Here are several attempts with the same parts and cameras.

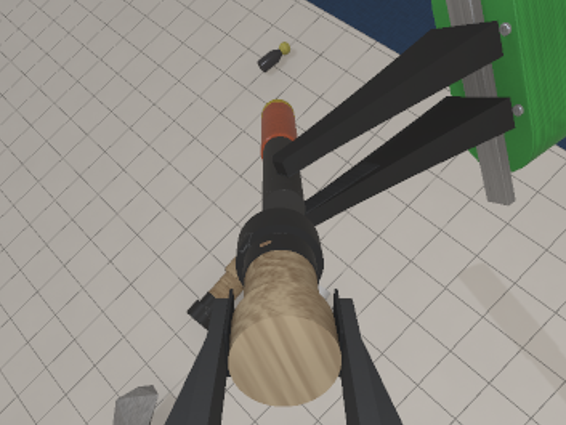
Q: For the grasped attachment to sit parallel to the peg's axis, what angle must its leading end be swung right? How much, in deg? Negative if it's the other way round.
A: +0.4
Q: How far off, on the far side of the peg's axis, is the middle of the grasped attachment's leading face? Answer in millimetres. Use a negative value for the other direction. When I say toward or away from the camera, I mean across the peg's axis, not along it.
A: -2
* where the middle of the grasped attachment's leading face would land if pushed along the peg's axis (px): [277, 205]

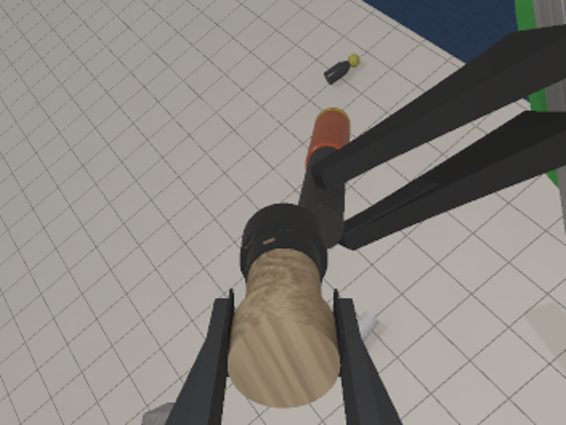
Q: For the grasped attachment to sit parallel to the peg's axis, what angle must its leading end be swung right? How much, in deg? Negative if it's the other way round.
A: +6.6
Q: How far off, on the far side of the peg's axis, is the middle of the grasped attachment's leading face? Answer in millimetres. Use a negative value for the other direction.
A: +5
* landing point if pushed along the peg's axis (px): [284, 237]

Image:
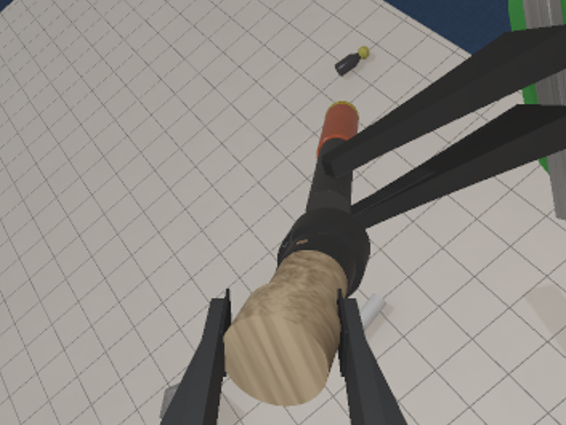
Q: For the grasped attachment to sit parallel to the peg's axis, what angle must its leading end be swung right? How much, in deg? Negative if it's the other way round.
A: -8.5
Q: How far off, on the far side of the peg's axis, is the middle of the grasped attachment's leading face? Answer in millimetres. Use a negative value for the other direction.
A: 0
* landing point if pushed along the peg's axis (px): [333, 211]
